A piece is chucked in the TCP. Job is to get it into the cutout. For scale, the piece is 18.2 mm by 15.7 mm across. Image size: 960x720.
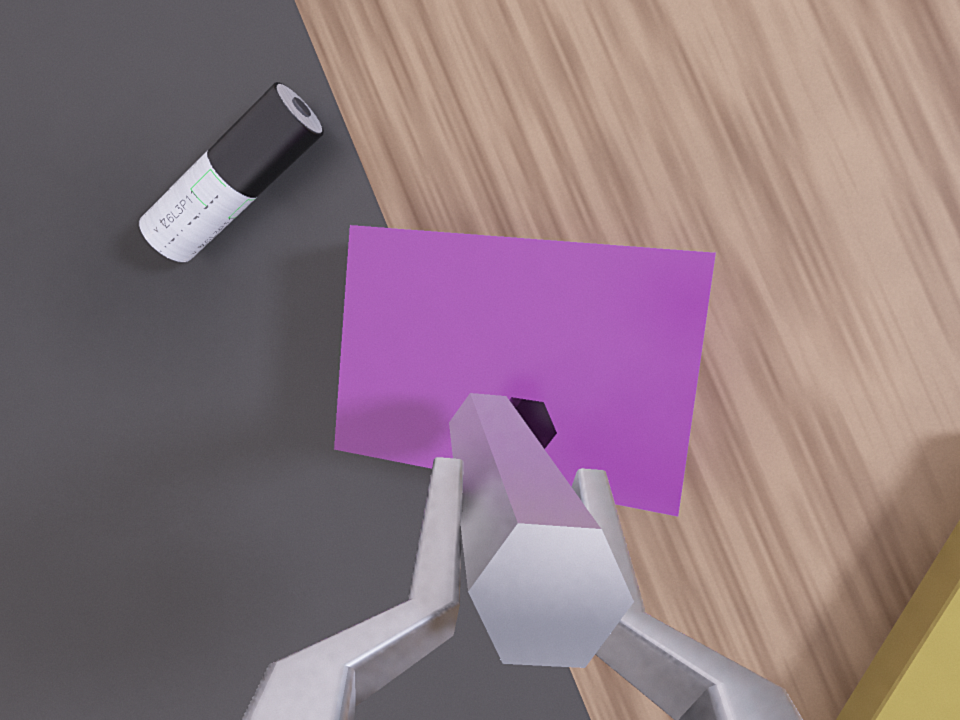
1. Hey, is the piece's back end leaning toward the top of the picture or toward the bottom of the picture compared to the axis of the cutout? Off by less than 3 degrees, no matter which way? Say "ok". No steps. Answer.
ok

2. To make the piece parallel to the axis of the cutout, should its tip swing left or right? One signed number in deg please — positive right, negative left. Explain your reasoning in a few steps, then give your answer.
Tip at (485, 425)
50 mm back along its center line: (508, 484)
If it were straight, that would be at (400, 479)
The difference has a component of 101.5 px right
At about 5.44 px/mm, that's 101.5 / 5.44 = 18.7 mm
Its back end leans asin(18.7 / 50) = 22° that way, so its tip points left
=> 22

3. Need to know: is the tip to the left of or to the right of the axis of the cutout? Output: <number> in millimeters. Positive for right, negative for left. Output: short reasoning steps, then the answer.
Tip at (485, 425), cutout at (524, 427)
Gap along the axis ≈ 18.9 mm
Pushed straight in, it lands at (505, 412)
Its miss has a component of 19.3 px left
Scale that way ≈ 3.49 px/mm
Offset = 19.3 / 3.49 = 5.5 mm
=> -5.5

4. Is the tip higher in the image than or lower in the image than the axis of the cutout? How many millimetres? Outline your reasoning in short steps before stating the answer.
Tip at (485, 425), cutout at (524, 427)
Gap along the axis ≈ 18.9 mm
Pushed straight in, it lands at (505, 412)
Its miss has a component of 13.8 px toward the top of the picture
Scale that way ≈ 3.54 px/mm
Offset = 13.8 / 3.54 = 3.9 mm
=> 3.9 mm higher

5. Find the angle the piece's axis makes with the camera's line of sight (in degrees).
13

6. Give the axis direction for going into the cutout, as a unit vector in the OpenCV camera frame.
[0.31, -0.09, 0.95]

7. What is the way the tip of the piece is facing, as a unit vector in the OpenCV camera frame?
[-0.07, -0.10, 0.99]

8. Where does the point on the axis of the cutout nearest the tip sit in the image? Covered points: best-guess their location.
(506, 442)
